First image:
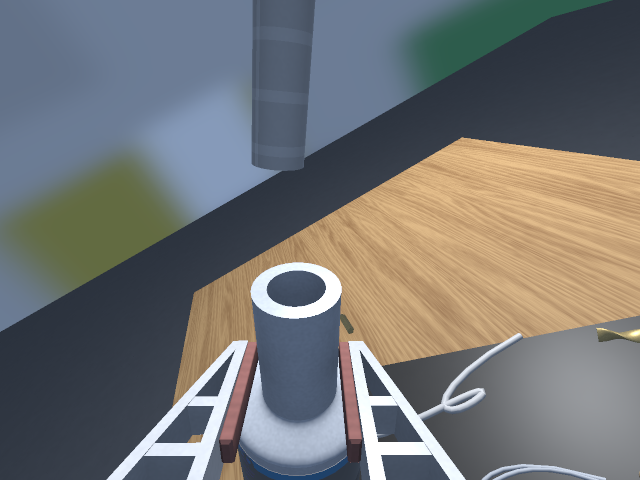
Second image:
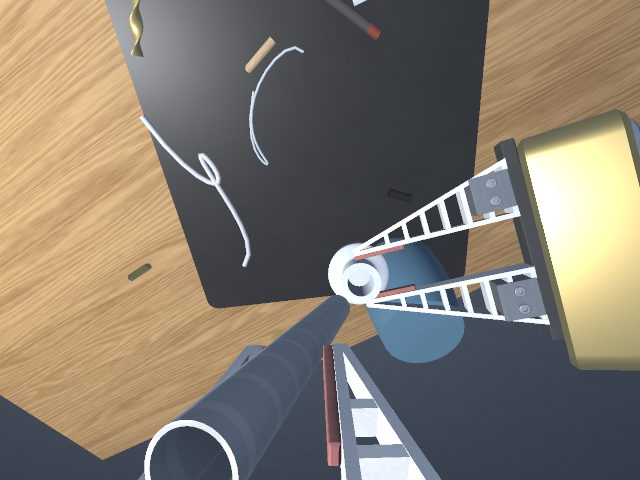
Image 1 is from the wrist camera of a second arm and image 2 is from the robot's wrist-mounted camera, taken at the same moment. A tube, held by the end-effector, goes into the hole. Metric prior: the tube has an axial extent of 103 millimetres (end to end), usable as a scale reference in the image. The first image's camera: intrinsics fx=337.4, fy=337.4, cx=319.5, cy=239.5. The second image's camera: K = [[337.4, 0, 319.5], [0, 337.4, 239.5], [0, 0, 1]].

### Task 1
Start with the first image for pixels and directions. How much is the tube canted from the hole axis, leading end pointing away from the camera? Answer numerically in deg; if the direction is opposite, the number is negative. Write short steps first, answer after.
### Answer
If it were straight, the tube would be seen about 73° from end-on
It's seen about 78° from end-on
Its tail end leans 78 - 73 = 5° away from the camera, so its leading end points towards the camera
=> -5
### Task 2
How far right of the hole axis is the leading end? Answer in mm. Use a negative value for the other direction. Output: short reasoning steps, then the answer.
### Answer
Leading end at (277, 164), hole at (296, 287)
Gap along the axis ≈ 22.6 mm
Pushed straight in, it lands at (282, 257)
Its miss has a component of 12.1 px left
Scale that way ≈ 4.47 px/mm
Offset = 12.1 / 4.47 = 2.7 mm
=> -2.7
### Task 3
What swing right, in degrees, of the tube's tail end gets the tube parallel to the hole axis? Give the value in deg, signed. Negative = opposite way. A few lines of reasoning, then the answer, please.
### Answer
Leading end at (277, 164)
20 mm back along its center line: (282, 55)
If it were straight, that would be at (271, 54)
The difference has a component of 10.1 px right
At about 5.58 px/mm, that's 10.1 / 5.58 = 1.8 mm
Its tail end leans asin(1.8 / 20) = 5° that way, so its leading end points left
=> -5
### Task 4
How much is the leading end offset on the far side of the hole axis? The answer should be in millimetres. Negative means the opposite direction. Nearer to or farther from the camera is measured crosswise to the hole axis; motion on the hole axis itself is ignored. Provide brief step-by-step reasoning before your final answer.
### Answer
Leading end at (277, 164), hole at (296, 287)
Gap along the axis ≈ 22.6 mm
Pushed straight in, it lands at (282, 257)
Its miss has a component of 30.7 px away from the camera
Scale that way ≈ 2.54 px/mm
Offset = 30.7 / 2.54 = 12.1 mm
=> 12.1
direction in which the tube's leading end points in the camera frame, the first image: [-0.09, 0.91, 0.41]
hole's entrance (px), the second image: (360, 283)
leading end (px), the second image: (336, 308)
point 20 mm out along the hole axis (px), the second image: (362, 290)
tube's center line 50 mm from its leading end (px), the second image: (308, 340)
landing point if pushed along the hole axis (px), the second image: (338, 297)
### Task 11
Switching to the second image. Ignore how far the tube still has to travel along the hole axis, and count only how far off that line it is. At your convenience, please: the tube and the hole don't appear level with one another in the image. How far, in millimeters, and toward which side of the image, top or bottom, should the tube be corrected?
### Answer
Toward the top, 6.8 mm
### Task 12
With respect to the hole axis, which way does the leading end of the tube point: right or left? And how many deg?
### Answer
right, 6°
